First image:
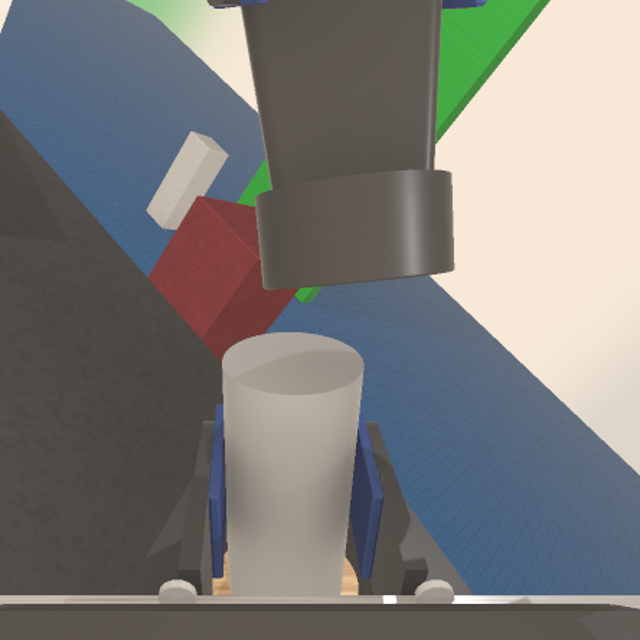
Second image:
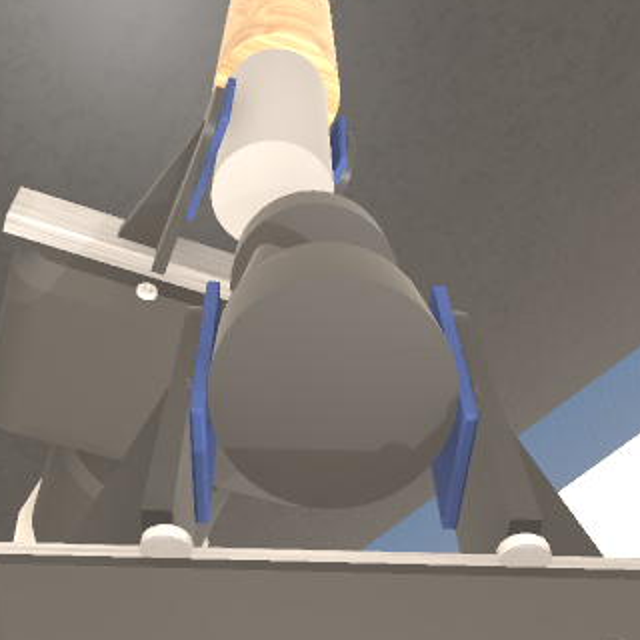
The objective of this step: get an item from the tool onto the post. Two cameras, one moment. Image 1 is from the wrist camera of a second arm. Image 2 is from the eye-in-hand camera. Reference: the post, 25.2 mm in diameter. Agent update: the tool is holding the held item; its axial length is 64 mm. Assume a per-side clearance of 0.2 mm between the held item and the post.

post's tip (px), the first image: [292, 360]
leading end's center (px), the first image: [356, 279]
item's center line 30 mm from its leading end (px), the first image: [343, 75]
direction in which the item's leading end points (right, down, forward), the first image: [0.10, 0.97, 0.22]
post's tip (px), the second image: [272, 197]
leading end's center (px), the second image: [311, 267]
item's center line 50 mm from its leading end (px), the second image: [326, 356]
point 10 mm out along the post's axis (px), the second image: [271, 222]
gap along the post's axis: 16.0 mm
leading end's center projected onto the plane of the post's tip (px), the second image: [310, 225]
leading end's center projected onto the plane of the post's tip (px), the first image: [348, 369]
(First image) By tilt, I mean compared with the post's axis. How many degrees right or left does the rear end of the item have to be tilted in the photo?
8° right.
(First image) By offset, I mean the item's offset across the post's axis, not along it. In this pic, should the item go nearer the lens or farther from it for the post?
Farther
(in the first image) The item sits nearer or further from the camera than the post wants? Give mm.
Nearer, 2.3 mm.
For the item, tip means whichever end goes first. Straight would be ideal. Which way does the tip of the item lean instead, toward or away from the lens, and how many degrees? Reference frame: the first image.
Toward the lens, 17°
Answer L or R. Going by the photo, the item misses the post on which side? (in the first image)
R
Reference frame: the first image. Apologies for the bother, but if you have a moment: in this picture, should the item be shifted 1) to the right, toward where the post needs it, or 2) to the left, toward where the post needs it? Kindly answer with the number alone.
2
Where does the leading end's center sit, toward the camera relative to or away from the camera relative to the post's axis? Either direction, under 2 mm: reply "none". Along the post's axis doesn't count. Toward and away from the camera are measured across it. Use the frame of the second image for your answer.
away
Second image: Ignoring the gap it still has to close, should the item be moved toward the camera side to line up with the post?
Yes
